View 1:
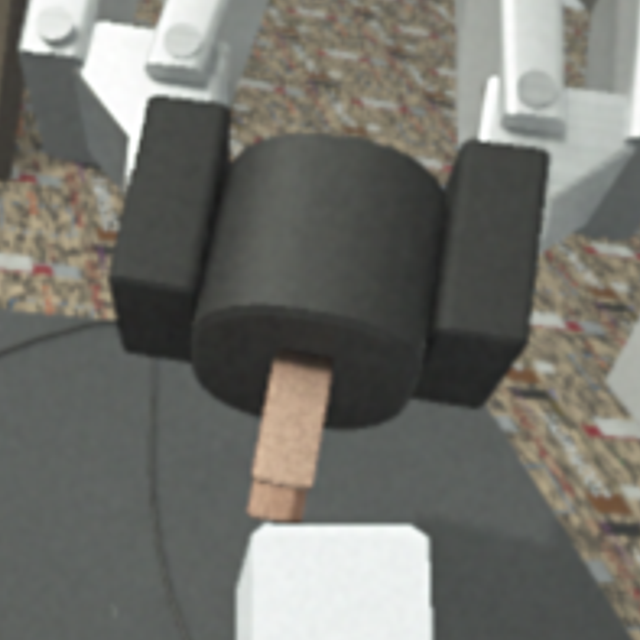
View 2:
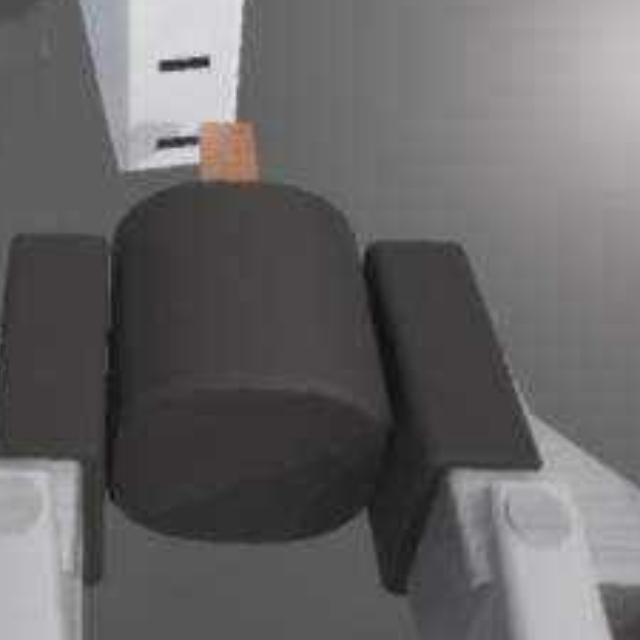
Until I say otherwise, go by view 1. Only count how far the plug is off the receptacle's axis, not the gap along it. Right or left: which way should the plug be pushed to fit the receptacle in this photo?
It should be pushed to the right.

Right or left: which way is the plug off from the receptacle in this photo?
It's off to the left.

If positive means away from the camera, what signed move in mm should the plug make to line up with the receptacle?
-3 mm

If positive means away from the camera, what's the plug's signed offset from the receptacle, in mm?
+3 mm

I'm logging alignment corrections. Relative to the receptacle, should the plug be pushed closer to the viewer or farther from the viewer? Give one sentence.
It should be pushed closer to the viewer.

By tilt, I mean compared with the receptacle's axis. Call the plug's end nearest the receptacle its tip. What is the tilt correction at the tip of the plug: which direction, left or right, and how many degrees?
Right, 10.0°

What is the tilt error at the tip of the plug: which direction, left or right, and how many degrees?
Left, 10.0°

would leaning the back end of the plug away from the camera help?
no

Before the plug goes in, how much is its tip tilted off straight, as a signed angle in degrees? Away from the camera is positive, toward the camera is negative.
-6.3°
